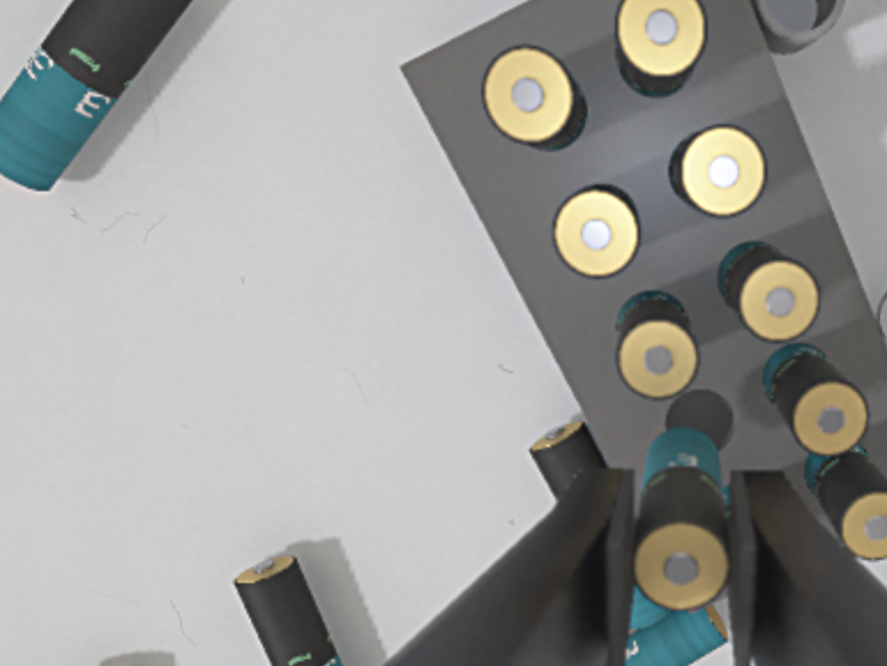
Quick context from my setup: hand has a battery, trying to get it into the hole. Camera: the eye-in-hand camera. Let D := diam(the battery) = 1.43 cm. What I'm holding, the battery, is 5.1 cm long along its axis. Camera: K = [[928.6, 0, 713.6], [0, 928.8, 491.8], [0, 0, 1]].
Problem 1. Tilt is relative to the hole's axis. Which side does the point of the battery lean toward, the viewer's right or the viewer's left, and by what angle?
The viewer's right, 3°
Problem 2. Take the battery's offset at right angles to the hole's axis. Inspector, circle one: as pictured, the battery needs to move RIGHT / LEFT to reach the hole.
Right
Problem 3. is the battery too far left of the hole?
yes
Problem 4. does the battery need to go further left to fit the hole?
no
